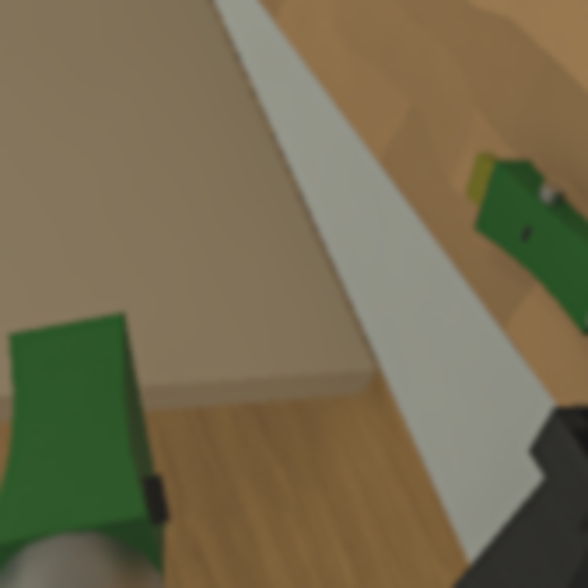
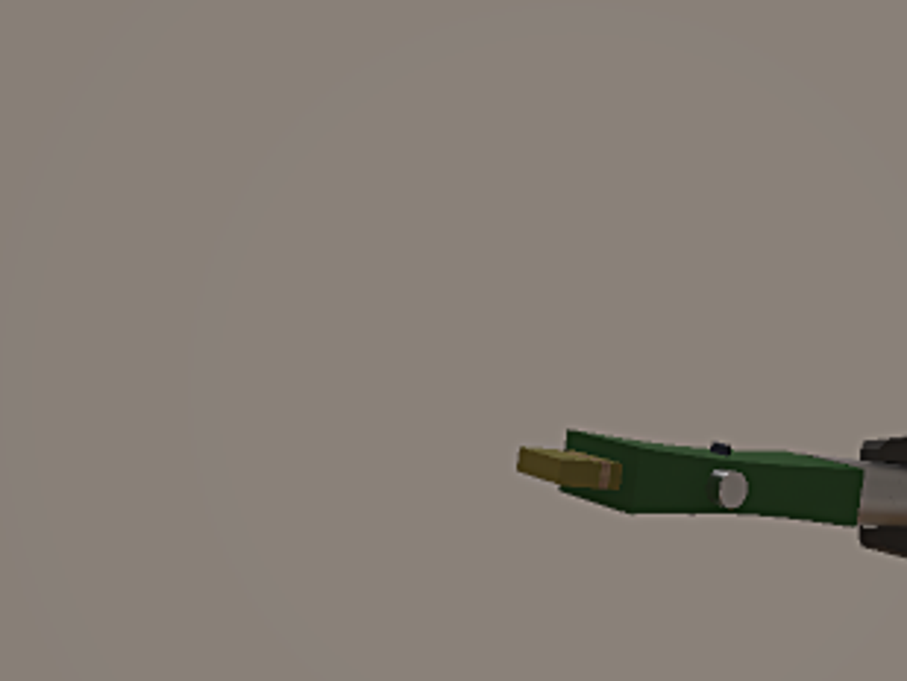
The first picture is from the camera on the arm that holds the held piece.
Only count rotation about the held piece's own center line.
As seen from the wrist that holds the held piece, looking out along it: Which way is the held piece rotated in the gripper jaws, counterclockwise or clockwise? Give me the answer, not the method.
counterclockwise

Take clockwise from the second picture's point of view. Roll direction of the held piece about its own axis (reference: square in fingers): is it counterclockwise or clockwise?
clockwise

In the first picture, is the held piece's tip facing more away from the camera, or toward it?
away
